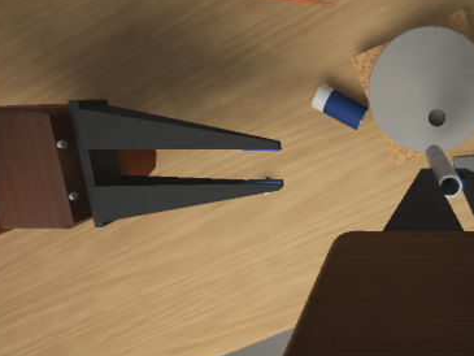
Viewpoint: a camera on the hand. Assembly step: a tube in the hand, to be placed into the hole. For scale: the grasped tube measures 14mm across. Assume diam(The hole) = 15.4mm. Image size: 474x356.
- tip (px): (433, 153)
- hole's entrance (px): (436, 117)
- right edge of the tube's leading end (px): (442, 153)
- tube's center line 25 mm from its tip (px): (437, 161)
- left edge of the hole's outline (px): (428, 117)
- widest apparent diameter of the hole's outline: 18 px
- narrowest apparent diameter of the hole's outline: 17 px
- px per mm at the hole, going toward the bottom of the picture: 1.1
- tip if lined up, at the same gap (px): (441, 122)
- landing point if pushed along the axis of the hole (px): (430, 145)
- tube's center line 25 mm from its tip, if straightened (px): (437, 161)

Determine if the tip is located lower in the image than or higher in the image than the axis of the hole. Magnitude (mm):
lower, 24.8 mm

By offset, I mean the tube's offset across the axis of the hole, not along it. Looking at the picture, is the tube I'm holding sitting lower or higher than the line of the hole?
lower

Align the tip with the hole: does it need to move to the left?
no

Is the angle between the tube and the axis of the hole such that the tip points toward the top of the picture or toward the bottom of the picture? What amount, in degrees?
0.0°

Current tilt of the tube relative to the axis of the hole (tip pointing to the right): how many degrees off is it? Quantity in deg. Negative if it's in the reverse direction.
0.0
